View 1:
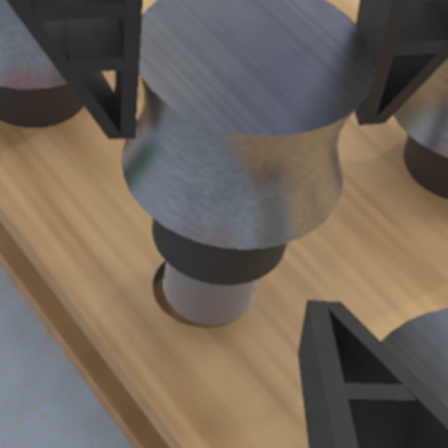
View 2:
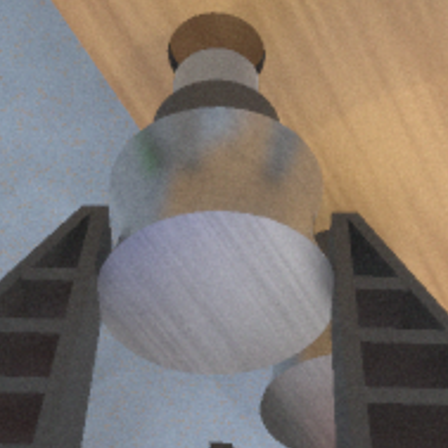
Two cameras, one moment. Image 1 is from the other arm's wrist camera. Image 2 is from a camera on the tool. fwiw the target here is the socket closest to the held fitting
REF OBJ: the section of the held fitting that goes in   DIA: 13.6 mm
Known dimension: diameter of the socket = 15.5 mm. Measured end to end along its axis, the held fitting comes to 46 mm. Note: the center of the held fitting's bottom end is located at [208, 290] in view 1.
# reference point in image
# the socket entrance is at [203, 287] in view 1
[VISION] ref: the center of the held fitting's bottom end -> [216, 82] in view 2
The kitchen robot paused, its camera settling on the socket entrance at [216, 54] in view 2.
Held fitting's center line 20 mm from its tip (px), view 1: [225, 198]
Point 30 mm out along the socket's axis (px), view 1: [218, 145]
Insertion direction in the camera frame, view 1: [0.00, 0.66, 0.75]
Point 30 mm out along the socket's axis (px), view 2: [205, 177]
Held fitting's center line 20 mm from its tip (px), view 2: [216, 163]
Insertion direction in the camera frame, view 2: [0.03, -0.64, 0.77]
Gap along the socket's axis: 3.1 mm
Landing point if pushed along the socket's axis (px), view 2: [217, 71]
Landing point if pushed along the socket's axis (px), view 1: [206, 303]
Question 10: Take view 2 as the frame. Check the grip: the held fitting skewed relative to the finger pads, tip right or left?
Left
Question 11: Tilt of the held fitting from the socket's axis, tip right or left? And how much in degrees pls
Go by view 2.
3° left
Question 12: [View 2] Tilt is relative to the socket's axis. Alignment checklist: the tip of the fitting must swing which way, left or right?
right
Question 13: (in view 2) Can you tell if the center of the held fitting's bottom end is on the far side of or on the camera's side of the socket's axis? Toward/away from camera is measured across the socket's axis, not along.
Far side
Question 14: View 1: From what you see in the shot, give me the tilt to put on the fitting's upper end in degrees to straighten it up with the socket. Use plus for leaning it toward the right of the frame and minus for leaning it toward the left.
-3°
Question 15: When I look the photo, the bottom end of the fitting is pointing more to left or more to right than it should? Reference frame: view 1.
left
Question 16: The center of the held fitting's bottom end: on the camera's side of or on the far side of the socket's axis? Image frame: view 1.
Camera's side
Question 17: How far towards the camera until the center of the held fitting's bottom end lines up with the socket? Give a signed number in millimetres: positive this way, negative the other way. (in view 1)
-3.1
